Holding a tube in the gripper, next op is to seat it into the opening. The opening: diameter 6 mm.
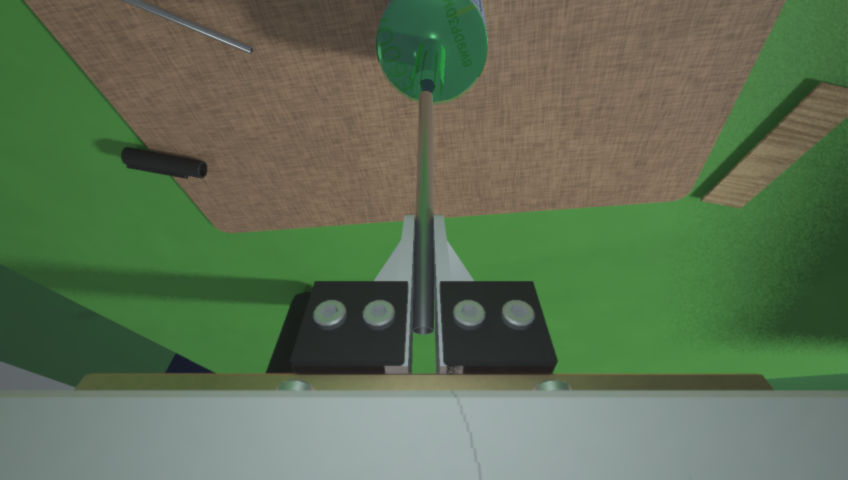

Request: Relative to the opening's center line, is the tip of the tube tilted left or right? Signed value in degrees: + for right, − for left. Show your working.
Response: Tip at [425, 97]
50 mm back along its center line: [424, 215]
If it were straight, that would be at [413, 194]
The difference has a component of 13.7 px right
At about 3.98 px/mm, that's 13.7 / 3.98 = 3.4 mm
Its rear end leans asin(3.4 / 50) = 4° that way, so its tip points left
Final answer: -4
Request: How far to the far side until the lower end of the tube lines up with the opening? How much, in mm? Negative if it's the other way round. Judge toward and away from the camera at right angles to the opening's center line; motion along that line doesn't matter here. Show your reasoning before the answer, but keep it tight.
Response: Tip at [425, 97], opening at [426, 86]
Gap along the axis ≈ 17.8 mm
Pushed straight in, it lands at [428, 74]
Its miss has a component of 12.3 px to the near side
Scale that way ≈ 2.66 px/mm
Offset = 12.3 / 2.66 = 4.6 mm
Final answer: +4.6
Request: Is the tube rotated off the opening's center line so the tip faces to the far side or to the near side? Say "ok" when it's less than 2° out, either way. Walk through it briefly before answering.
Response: If it were straight, the tube would be seen about 26° from end-on
It's seen about 35° from end-on
Its rear end leans 35 - 26 = 9° to the far side, so its tip points to the near side
Final answer: Near side
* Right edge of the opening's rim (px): [434, 87]
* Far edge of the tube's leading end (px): [425, 103]
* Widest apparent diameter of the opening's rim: 16 px
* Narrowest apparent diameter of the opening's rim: 15 px
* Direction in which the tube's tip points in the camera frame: [0.01, -0.83, 0.55]
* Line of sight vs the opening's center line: 25°
